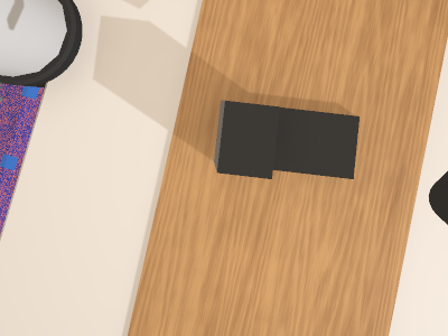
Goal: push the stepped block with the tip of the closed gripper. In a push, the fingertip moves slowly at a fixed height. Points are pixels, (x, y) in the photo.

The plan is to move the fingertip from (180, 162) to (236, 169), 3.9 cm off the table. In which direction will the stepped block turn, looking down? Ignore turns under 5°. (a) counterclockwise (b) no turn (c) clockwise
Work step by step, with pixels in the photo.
In the photo, it goes mostly right.
The center of mass is at (261, 137).
The push's line passes below the center of mass.
Pushing right, below the center of mass, turns it counterclockwise.
Answer: a
